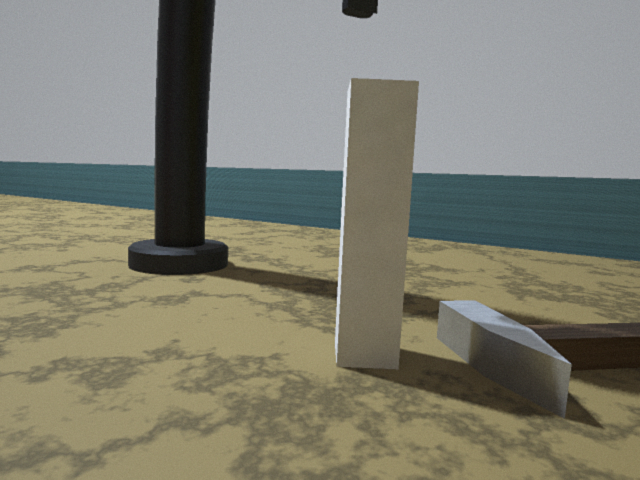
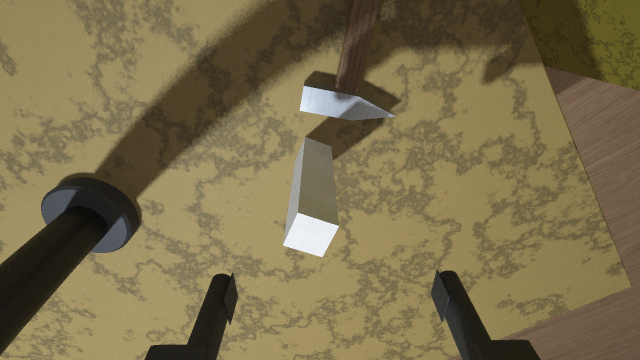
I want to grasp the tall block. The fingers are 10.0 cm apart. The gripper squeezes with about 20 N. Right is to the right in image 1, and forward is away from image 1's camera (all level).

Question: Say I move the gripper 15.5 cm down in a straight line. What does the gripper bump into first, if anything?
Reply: The tall block
